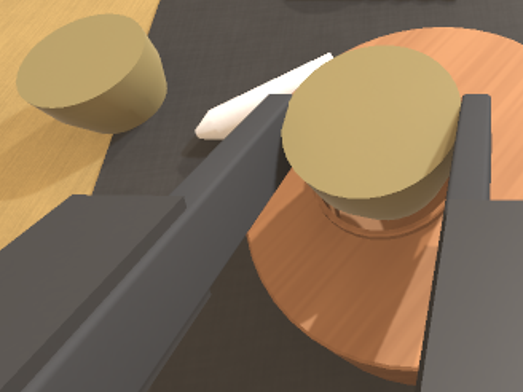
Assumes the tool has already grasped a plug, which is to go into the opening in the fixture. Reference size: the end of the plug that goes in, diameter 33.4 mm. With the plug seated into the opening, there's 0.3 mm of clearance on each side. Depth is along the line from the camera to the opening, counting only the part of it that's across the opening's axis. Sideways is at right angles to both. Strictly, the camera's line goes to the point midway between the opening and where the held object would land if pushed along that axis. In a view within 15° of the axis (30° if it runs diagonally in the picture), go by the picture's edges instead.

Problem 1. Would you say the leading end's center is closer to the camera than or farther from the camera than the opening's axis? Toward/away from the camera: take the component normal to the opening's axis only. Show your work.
Leading end at x=391, y=166, opening at x=388, y=159
Gap along the axis ≈ 0.2 mm
Pushed straight in, it lands at x=391, y=166
Its miss has a component of 7.9 px closer to the camera
Scale that way ≈ 3.77 px/mm
Offset = 7.9 / 3.77 = 2.1 mm
Answer: closer
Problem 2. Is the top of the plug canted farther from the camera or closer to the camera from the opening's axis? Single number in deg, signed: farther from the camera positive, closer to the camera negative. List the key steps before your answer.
Leading end at x=391, y=166
20 mm back along its center line: x=374, y=120
If it were straight, that would be at x=374, y=120
The difference has a component of 0.4 px farther from the camera
At about 4.13 px/mm, that's 0.4 / 4.13 = 0.1 mm
Its top leans asin(0.1 / 20) = 0° that way
Answer: 0
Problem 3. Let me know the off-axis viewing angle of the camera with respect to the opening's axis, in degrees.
30 degrees
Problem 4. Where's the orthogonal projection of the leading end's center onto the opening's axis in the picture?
x=388, y=159
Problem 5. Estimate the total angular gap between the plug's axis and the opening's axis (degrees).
0 degrees
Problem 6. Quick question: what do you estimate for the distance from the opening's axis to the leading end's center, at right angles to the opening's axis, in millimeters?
2.1 mm
